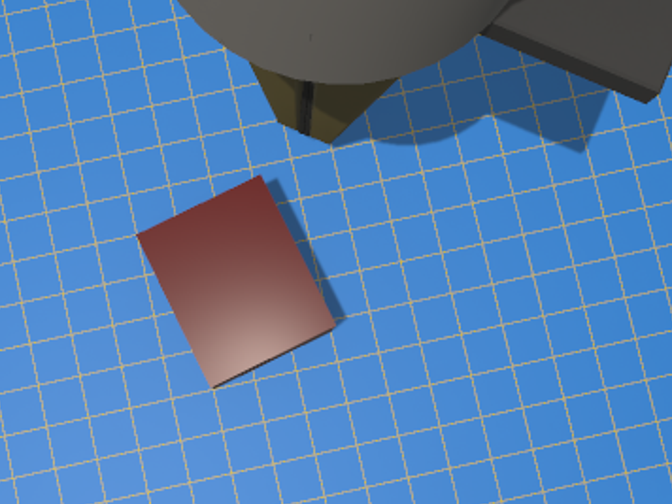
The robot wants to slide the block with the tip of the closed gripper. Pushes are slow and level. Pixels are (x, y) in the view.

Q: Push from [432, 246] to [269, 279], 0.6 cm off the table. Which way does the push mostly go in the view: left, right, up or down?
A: left

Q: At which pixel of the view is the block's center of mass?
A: [237, 285]

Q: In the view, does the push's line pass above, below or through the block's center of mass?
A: Through it

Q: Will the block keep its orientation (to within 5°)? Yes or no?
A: Yes
